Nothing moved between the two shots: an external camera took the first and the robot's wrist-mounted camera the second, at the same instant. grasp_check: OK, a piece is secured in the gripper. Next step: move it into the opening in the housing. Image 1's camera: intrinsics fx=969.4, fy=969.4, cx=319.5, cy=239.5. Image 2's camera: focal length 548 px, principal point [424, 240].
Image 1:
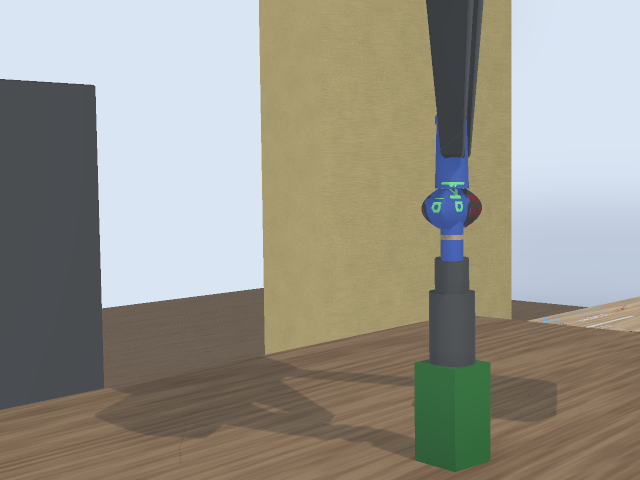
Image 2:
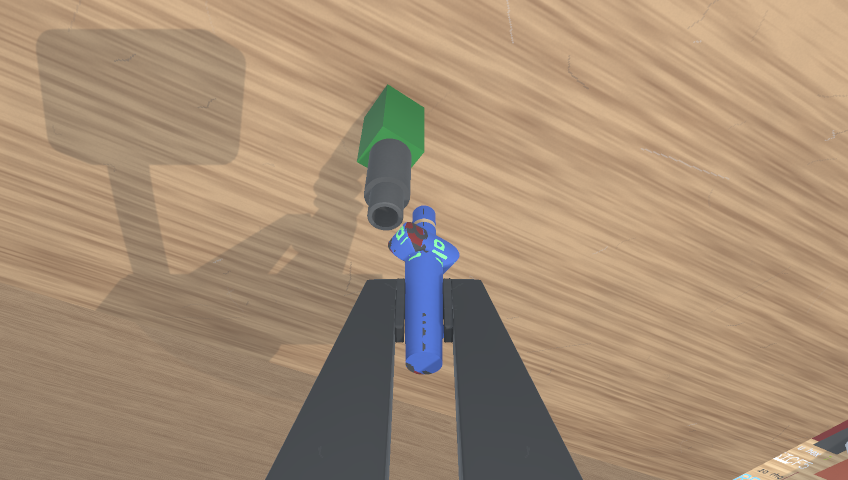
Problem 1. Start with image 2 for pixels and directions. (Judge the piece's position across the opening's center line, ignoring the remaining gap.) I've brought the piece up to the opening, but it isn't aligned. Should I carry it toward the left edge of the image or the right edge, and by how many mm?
The left edge, 12.5 mm

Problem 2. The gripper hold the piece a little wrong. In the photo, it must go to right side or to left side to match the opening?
Left side

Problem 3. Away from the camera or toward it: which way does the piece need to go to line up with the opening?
away
